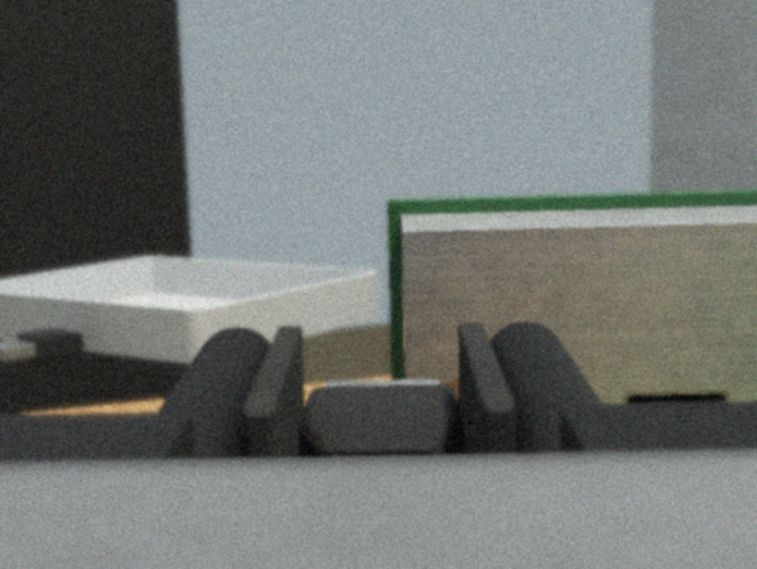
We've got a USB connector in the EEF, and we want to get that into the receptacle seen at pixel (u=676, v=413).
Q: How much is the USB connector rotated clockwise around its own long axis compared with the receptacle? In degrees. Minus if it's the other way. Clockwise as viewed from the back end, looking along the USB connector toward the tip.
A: 0
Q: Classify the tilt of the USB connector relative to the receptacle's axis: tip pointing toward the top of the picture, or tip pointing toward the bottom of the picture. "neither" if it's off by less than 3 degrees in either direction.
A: neither
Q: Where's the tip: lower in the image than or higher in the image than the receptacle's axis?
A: higher
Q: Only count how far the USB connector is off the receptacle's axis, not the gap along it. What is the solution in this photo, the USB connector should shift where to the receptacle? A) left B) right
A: B
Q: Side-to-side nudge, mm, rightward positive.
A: 38.0 mm
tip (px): (382, 400)
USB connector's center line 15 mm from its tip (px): (382, 435)
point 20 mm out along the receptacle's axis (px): (713, 454)
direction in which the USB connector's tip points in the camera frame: [0.01, -0.21, 0.98]
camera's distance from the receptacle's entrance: 17.7 cm
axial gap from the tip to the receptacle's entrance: 30.1 mm
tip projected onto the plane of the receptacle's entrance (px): (383, 347)
